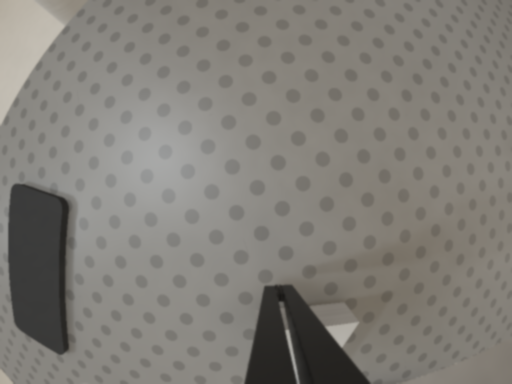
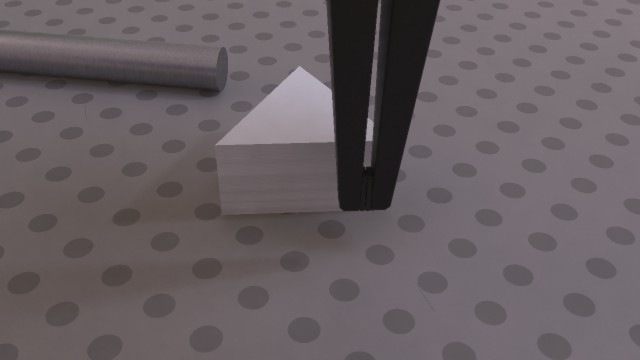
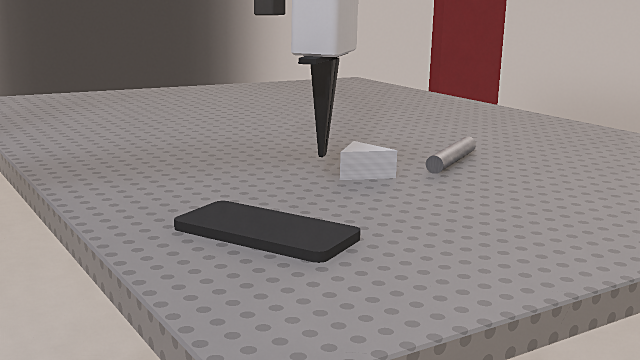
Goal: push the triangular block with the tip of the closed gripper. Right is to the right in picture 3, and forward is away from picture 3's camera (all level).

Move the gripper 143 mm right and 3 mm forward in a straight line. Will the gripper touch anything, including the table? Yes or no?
Yes
